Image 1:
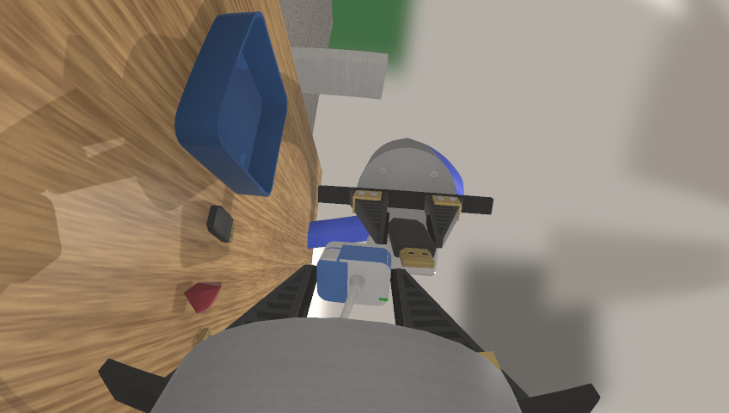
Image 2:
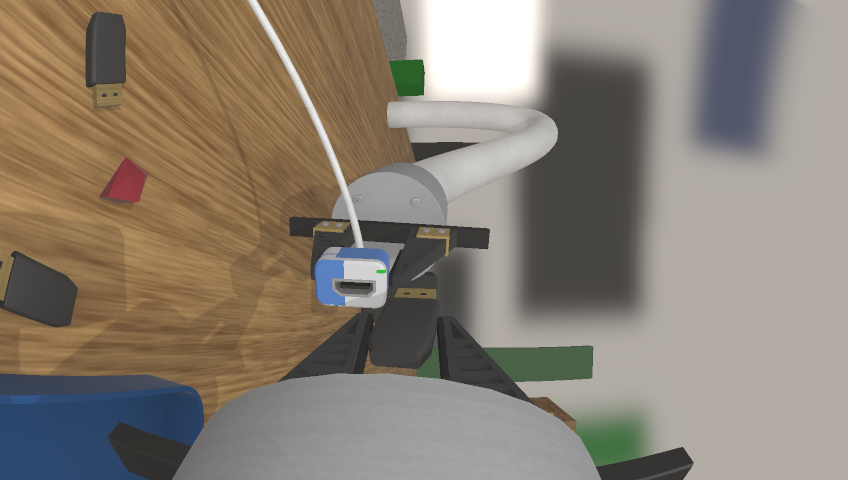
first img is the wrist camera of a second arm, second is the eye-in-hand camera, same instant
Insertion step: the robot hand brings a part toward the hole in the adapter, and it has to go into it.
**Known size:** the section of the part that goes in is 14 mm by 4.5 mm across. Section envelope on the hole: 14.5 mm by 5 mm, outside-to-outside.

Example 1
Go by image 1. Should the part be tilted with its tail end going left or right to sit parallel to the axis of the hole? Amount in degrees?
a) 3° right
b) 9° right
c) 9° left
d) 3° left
b

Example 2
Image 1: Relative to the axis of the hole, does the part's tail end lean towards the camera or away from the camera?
towards

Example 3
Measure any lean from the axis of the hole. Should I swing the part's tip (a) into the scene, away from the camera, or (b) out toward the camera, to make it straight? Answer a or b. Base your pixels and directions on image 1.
b
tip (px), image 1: x=419, y=263
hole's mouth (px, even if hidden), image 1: x=362, y=261
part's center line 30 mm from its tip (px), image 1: x=407, y=230
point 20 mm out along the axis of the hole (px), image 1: x=366, y=241
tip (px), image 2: x=417, y=293
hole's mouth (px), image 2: x=353, y=288
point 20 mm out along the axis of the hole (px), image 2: x=343, y=313
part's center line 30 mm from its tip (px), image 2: x=401, y=342
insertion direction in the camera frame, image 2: [-0.01, -0.30, 0.96]
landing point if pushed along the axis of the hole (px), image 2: x=417, y=292
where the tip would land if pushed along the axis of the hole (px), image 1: x=419, y=264
